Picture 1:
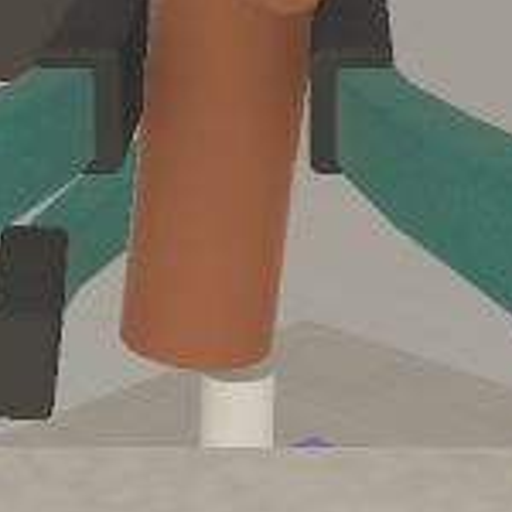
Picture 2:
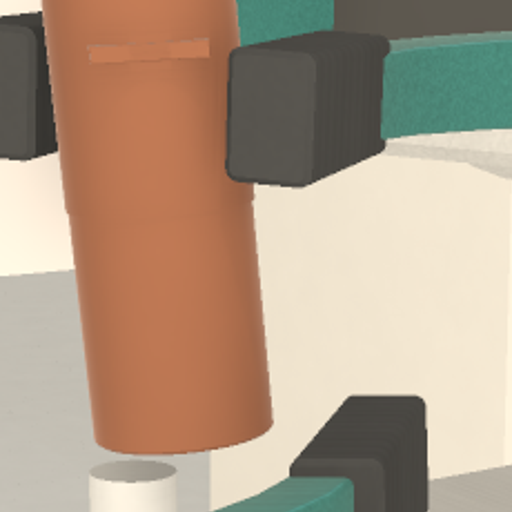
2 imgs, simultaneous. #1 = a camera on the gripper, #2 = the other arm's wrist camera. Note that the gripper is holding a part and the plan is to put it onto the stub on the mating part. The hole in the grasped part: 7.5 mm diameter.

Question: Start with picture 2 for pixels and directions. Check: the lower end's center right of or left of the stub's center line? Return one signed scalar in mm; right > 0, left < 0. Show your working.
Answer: Lower end at (185, 433), stub at (133, 471)
Gap along the axis ≈ 3.1 mm
Pushed straight on, it lands at (185, 470)
Its miss has a component of 52.4 px right
Scale that way ≈ 12.58 px/mm
Offset = 52.4 / 12.58 = 4.2 mm
Answer: 4.2
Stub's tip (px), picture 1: (237, 368)
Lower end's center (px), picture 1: (195, 342)
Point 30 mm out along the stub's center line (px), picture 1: (245, 57)
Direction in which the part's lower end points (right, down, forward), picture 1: [-0.12, 0.97, 0.20]
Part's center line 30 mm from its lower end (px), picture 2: (146, 63)
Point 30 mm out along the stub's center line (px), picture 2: (127, 102)
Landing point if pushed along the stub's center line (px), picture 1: (195, 373)
